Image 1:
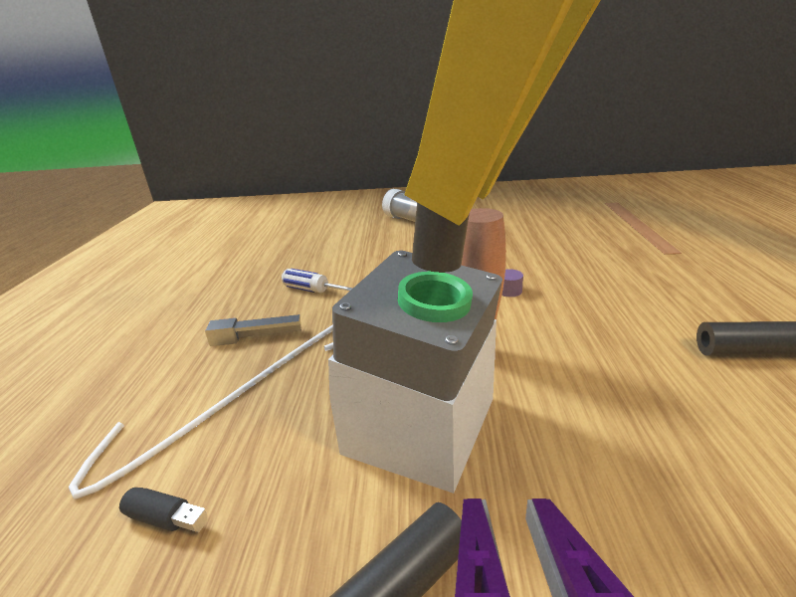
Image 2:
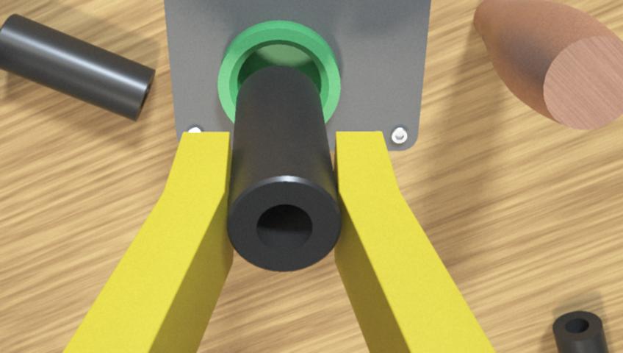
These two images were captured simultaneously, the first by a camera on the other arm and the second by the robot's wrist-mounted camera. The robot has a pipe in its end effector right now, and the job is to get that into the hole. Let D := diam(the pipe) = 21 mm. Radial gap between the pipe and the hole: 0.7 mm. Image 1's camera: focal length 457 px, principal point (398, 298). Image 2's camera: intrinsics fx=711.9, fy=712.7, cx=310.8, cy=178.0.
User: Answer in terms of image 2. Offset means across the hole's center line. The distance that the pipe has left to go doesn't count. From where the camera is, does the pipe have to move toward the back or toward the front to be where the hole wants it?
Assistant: back
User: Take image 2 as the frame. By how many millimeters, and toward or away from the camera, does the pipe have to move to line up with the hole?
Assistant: 1.0 mm away from the camera.
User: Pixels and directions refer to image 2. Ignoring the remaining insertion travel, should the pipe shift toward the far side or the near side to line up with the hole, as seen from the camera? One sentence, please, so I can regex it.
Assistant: It should shift toward the far side.
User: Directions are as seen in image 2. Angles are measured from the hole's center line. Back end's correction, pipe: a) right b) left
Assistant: b
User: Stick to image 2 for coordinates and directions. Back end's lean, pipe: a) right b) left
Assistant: a
